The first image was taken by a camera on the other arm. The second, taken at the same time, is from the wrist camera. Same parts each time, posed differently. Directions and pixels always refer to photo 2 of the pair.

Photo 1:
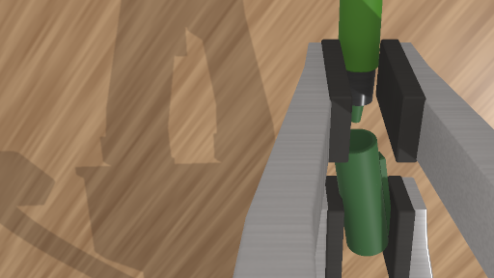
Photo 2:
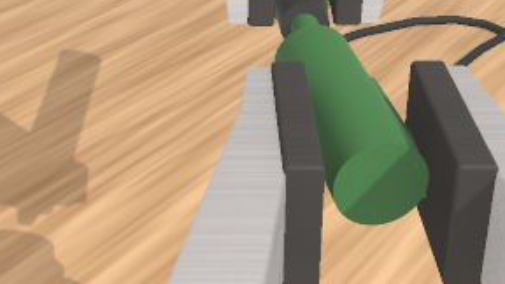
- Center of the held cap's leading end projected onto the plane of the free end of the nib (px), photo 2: (308,43)
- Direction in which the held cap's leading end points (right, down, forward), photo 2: [-0.14, -0.45, 0.88]

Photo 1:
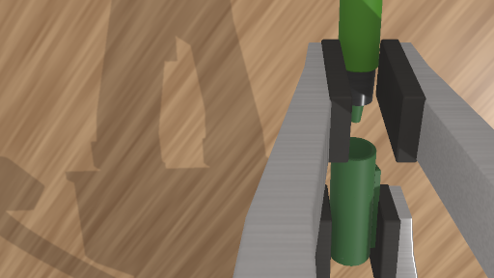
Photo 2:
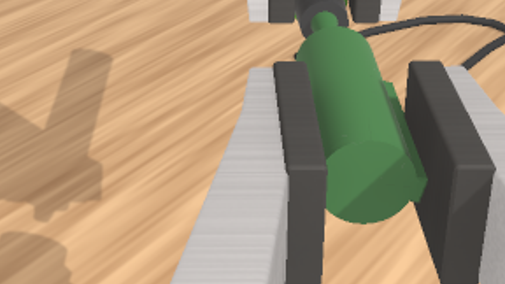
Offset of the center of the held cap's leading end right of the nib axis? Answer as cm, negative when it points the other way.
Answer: 0.00
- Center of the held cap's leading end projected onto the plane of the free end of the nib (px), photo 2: (328,39)
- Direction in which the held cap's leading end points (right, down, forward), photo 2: [0.01, -0.43, 0.90]

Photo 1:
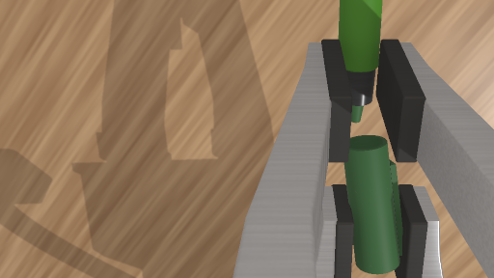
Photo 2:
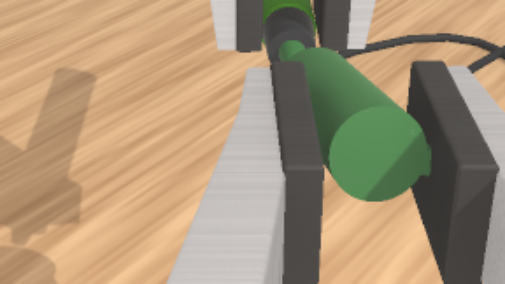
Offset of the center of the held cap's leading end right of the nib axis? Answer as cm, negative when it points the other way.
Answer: +0.40
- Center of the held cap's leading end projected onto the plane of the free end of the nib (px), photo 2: (311,66)
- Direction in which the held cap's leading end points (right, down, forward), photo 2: [-0.11, -0.21, 0.97]

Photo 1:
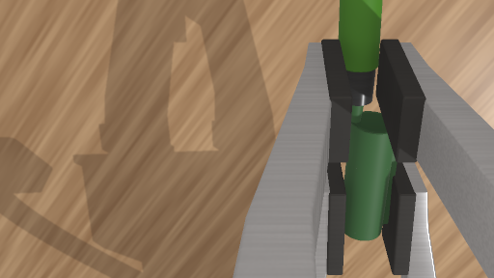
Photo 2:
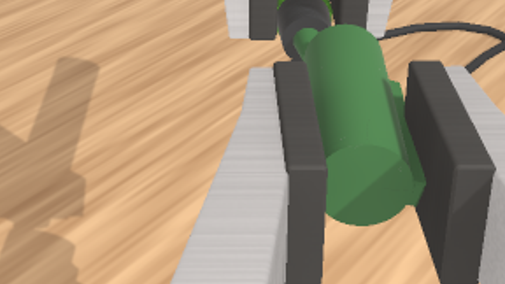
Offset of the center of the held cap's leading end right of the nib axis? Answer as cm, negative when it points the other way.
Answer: +0.70
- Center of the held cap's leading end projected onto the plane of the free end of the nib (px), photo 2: (342,57)
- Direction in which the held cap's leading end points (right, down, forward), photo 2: [0.07, -0.45, 0.89]
